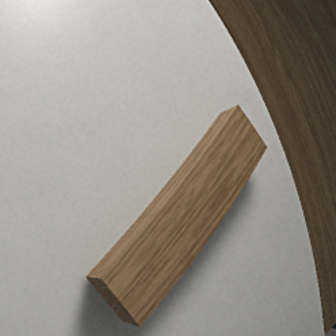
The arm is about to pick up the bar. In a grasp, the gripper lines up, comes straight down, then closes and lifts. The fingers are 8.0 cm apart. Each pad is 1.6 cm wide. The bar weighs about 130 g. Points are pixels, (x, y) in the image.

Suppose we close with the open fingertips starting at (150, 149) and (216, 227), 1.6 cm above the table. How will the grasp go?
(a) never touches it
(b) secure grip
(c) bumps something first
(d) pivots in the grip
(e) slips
b
